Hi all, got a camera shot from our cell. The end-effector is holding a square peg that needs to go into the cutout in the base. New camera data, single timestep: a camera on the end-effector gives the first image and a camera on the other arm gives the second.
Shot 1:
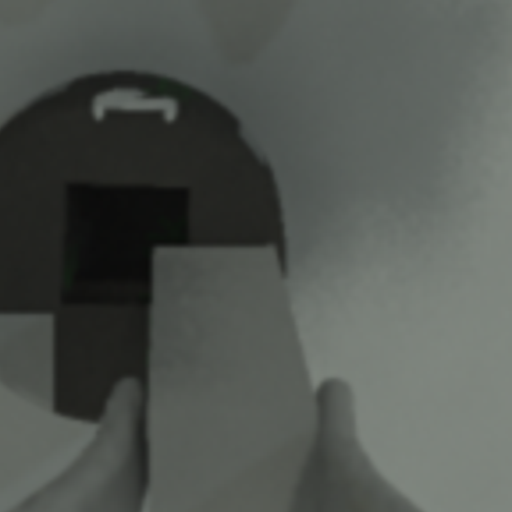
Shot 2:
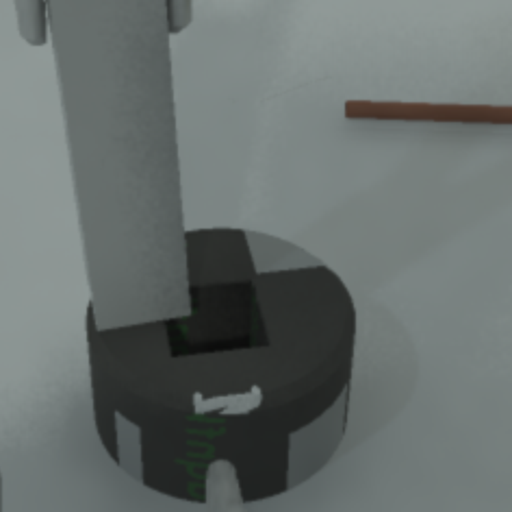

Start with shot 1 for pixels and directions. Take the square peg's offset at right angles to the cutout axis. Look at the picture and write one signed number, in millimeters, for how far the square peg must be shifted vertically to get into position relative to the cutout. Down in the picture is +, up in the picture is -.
-7.4 mm
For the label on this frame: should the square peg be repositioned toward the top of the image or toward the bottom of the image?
Top
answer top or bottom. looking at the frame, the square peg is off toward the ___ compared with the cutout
bottom
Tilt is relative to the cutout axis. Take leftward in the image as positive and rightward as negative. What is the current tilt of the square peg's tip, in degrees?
2°
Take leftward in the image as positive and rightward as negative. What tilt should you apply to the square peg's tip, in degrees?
-2°
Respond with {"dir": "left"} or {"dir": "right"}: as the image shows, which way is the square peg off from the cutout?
{"dir": "right"}
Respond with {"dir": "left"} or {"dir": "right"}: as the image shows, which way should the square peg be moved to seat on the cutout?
{"dir": "left"}
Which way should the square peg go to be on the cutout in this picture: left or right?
left
